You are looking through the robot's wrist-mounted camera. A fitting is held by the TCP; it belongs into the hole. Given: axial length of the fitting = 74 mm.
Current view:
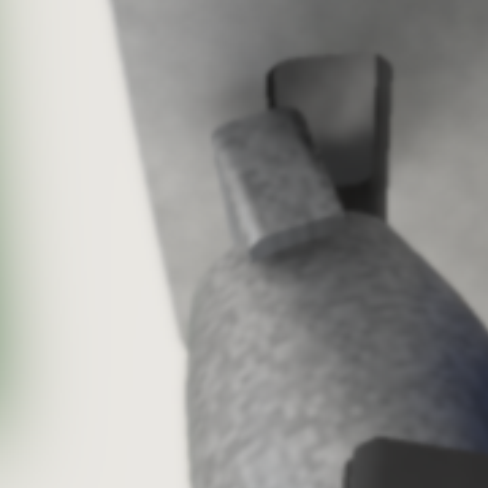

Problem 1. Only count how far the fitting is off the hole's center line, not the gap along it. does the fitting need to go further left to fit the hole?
no
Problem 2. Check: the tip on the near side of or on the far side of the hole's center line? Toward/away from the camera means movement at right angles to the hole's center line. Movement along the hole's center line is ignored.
Far side
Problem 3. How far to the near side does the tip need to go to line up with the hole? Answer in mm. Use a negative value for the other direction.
2.2
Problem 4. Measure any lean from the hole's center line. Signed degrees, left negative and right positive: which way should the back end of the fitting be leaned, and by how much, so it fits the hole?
-13°
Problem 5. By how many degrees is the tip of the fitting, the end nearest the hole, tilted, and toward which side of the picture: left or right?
13° to the left
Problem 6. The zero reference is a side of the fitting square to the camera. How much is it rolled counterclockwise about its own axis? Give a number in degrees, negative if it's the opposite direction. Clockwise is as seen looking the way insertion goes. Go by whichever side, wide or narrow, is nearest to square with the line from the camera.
-6
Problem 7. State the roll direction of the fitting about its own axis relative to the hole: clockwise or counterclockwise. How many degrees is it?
2 degrees counterclockwise
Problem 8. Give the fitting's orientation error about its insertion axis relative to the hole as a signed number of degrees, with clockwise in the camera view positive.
-2°
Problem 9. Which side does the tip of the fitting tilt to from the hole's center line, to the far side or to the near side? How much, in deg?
3 degrees to the far side
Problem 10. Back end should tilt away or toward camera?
away
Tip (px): [268, 205]
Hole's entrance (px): [330, 157]
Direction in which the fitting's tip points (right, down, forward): [-0.38, -0.85, 0.37]
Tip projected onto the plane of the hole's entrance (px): [266, 179]
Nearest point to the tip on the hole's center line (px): [333, 183]
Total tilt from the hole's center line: 14 degrees
